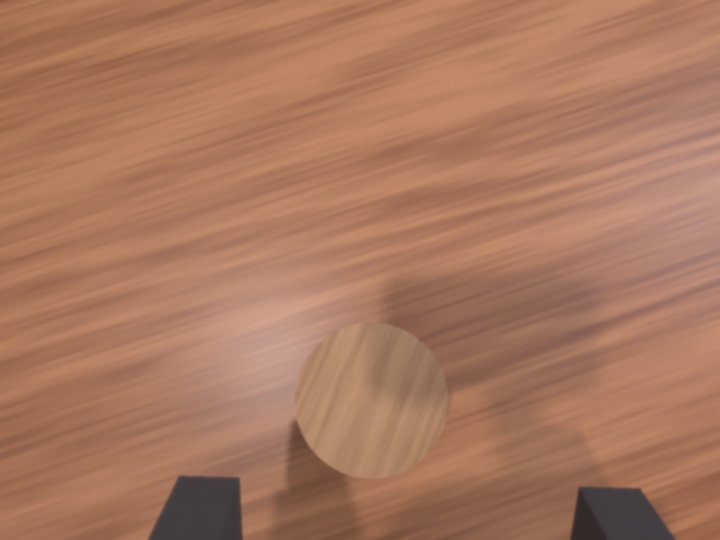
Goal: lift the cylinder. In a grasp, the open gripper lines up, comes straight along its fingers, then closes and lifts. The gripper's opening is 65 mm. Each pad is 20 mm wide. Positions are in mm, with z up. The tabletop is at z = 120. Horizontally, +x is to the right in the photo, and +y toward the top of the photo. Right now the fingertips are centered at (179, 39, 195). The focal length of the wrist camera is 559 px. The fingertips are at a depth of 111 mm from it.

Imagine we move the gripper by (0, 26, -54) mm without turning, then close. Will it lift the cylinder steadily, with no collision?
Yes
